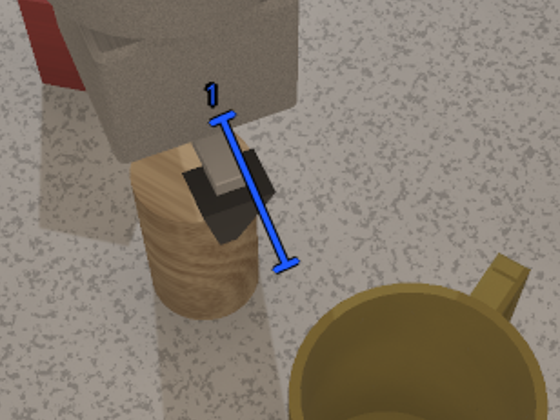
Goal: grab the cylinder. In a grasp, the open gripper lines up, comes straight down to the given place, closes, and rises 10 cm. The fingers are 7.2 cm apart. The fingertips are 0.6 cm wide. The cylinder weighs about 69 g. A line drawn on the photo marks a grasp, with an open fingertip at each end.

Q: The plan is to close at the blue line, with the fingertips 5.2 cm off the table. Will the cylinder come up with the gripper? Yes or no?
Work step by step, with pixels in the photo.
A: Open fingertips: [222, 118] and [286, 265]
Way in: clear.
The fingers overlap it by 2.1 cm from their tips.
They meet a corner or a slope.
That's too steep for friction to hold.
Answer: No
